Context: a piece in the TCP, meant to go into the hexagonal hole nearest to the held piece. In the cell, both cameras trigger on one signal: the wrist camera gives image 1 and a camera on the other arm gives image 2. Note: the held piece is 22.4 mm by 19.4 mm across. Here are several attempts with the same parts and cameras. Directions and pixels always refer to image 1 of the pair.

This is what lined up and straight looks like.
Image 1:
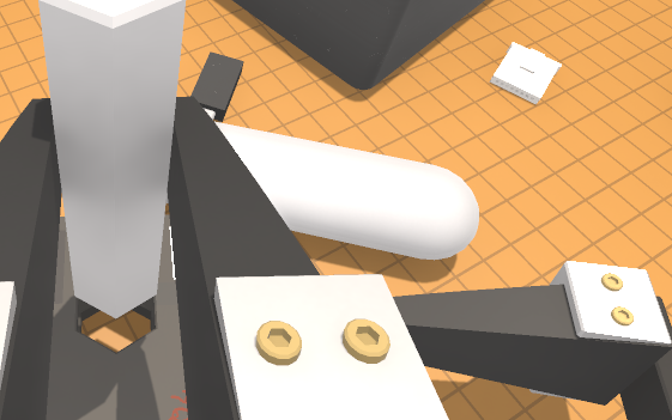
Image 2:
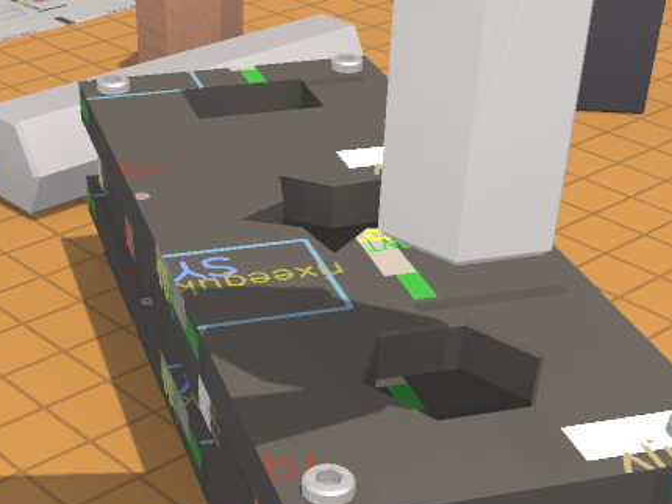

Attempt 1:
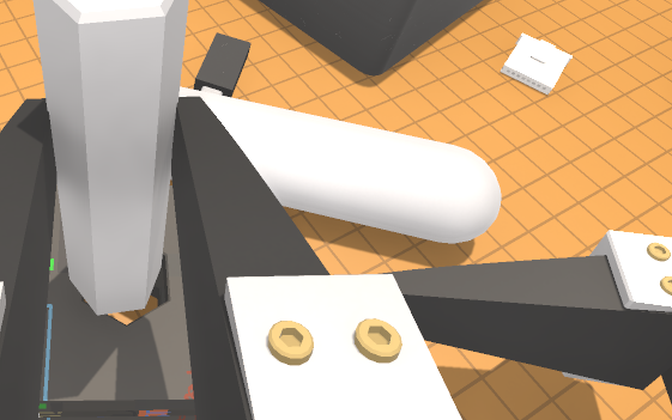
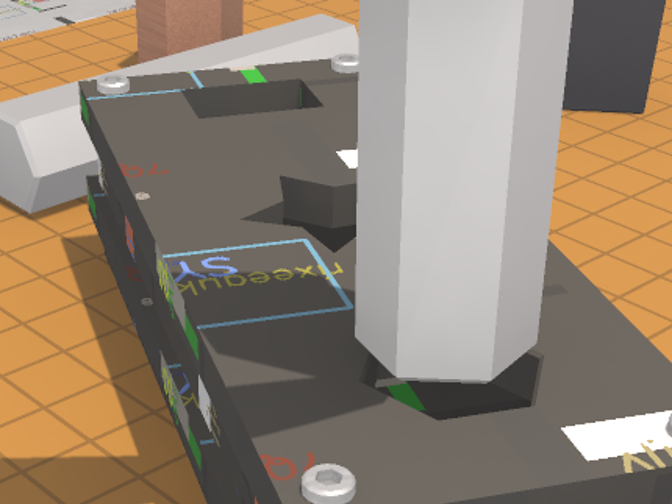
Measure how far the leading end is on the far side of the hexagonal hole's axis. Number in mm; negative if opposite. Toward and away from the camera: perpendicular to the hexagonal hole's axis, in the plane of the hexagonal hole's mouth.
-0.5
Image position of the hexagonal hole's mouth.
x=125, y=276

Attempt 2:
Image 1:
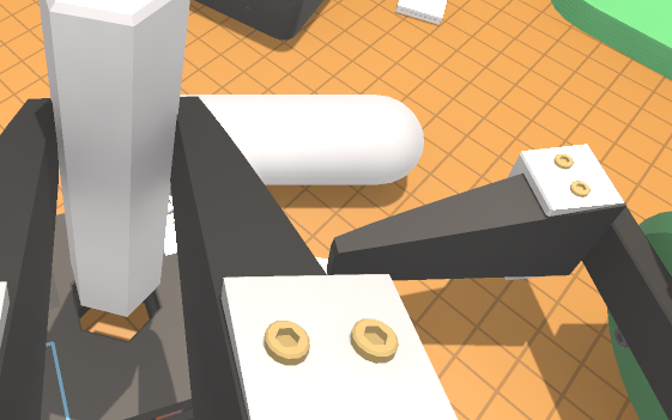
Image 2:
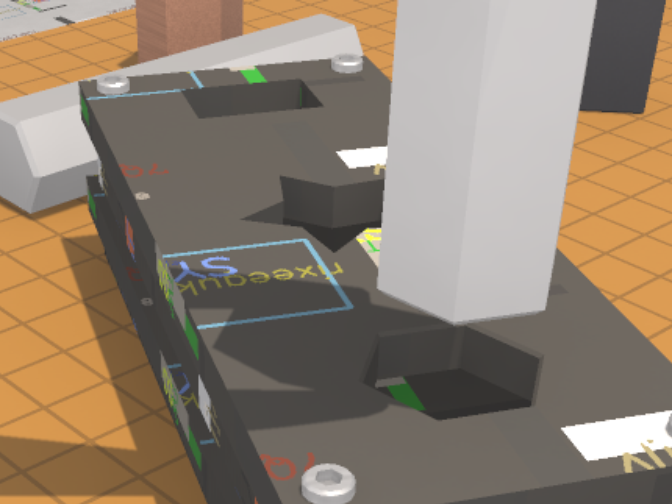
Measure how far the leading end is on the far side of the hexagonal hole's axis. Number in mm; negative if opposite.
0.4
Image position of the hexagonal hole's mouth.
x=115, y=295

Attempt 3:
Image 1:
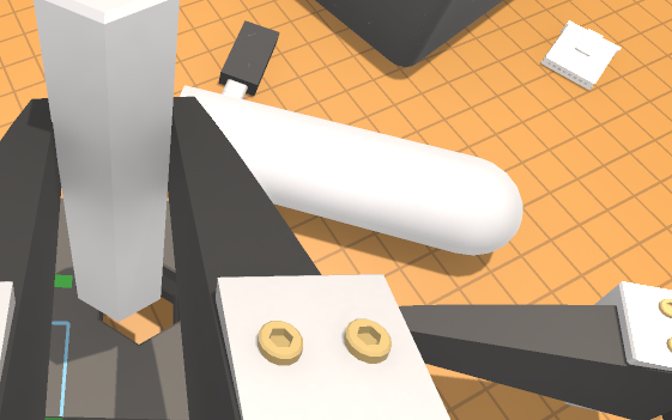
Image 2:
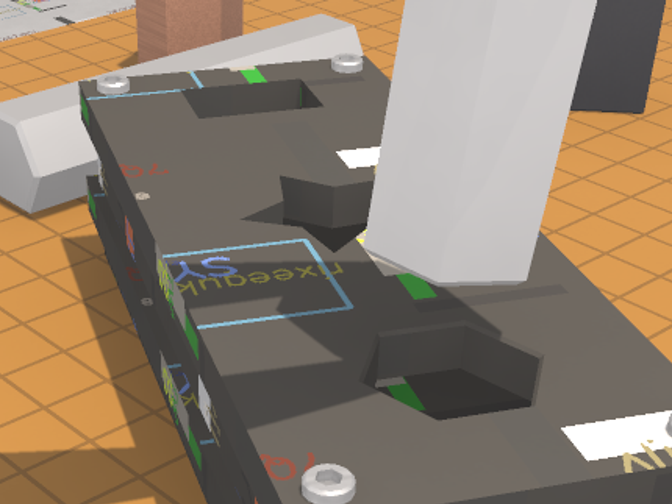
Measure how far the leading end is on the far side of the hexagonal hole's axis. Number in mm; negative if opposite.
0.1
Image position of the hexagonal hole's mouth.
x=139, y=295
